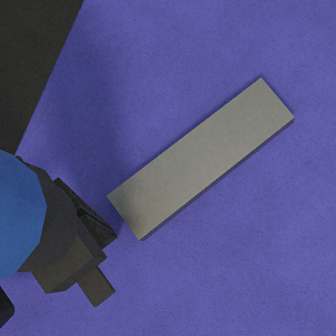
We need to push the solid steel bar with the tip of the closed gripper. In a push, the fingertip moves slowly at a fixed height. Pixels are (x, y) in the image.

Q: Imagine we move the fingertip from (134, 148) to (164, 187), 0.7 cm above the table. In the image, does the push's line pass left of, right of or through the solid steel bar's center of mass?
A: Left of it

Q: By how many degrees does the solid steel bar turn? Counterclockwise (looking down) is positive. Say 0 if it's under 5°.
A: 18
